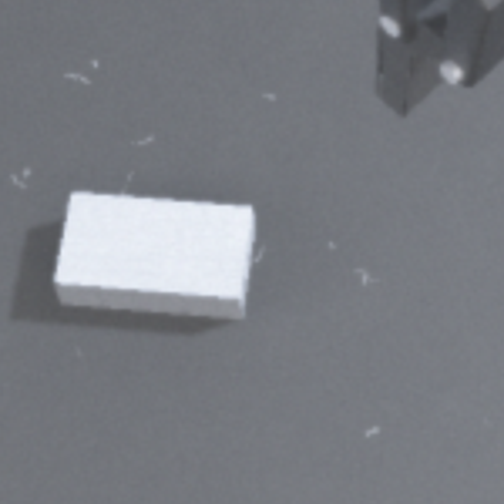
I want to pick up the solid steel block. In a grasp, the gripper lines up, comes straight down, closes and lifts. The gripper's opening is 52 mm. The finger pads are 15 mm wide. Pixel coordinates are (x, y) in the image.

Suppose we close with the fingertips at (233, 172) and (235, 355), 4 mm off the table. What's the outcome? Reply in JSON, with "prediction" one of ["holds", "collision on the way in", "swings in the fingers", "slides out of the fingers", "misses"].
{"prediction": "holds"}
